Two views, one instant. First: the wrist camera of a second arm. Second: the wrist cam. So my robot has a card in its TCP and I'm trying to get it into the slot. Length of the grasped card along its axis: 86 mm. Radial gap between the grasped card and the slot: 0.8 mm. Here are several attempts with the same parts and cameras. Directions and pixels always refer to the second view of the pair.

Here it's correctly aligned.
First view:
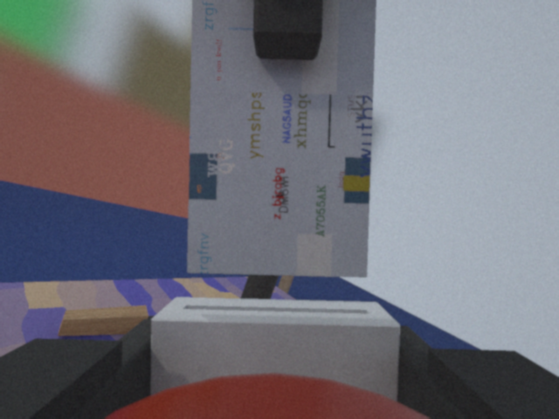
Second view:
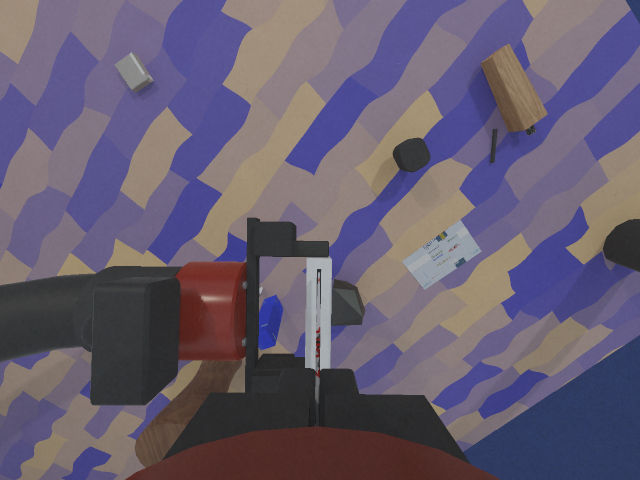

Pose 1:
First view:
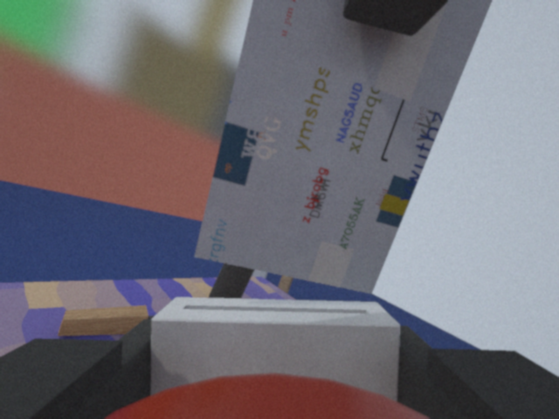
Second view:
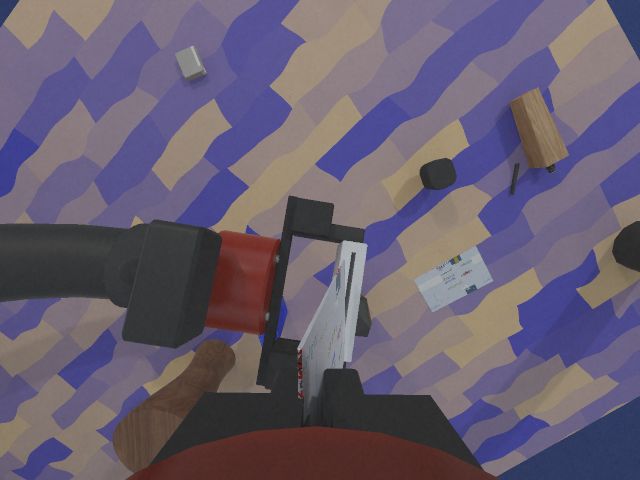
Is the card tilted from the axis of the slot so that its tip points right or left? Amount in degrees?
12° right

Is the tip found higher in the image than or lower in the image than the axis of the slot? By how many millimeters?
3.0 mm lower

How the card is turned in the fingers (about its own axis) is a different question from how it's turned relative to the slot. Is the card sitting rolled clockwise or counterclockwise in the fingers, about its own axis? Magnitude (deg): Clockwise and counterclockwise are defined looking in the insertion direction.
1° counterclockwise

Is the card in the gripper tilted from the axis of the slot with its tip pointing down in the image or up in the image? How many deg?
13° up

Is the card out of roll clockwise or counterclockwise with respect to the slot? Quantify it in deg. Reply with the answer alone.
8° counterclockwise
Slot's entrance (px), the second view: [346, 300]
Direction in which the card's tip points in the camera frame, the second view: [0.19, -0.13, 0.97]
